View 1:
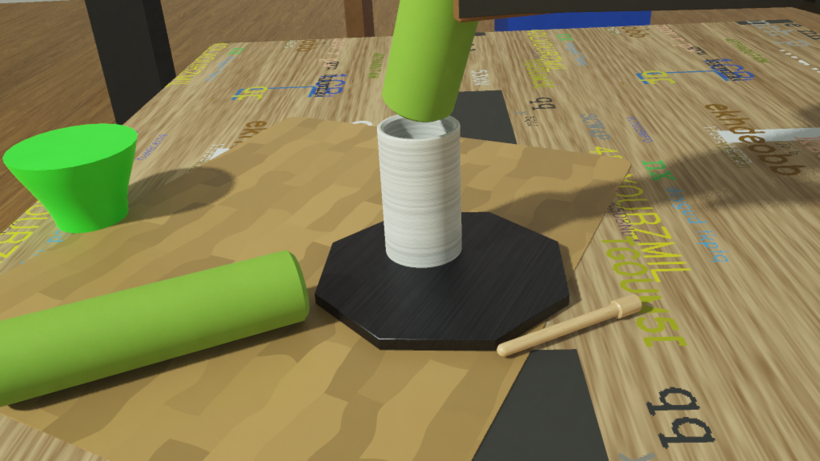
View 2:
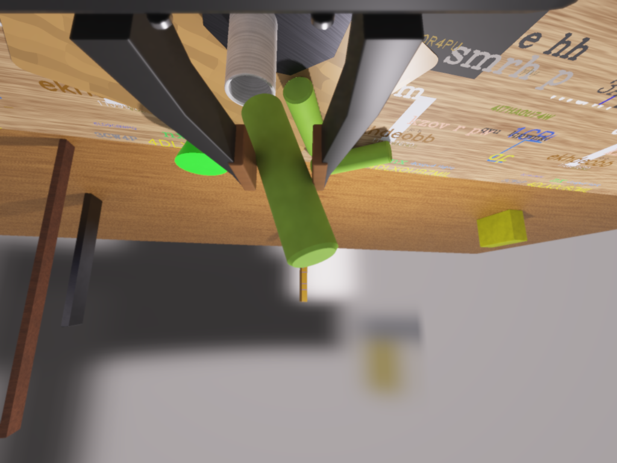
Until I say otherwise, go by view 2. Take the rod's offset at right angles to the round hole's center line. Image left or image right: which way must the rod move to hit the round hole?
Image left
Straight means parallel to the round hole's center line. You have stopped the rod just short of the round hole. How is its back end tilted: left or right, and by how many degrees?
Right, 16°
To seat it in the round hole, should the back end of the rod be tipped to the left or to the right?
left
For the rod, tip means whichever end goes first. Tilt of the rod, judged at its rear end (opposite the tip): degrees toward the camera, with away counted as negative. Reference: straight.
14°
